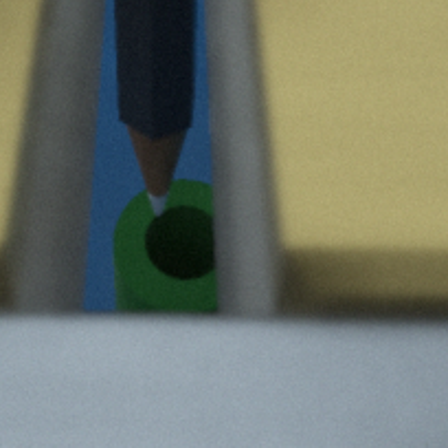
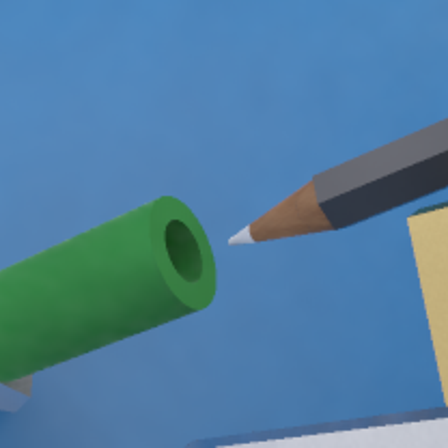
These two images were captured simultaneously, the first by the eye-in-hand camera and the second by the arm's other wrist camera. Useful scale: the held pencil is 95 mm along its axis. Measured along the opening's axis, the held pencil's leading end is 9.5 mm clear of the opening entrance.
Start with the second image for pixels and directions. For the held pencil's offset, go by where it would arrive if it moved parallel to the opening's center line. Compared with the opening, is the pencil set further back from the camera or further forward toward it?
Further forward
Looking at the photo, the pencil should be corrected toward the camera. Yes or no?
No
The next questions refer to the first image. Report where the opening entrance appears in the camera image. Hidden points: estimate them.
(184, 241)
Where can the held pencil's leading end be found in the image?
(158, 211)
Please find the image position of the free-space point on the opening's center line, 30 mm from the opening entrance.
(188, 43)
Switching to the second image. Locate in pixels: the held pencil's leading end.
(229, 243)
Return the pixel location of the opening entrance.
(183, 250)
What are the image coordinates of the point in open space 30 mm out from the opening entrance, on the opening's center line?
(368, 173)
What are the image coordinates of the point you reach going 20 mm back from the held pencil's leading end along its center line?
(360, 189)
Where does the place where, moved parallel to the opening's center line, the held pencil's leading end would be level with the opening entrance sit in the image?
(174, 265)
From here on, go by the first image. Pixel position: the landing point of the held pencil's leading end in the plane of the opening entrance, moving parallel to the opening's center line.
(158, 267)
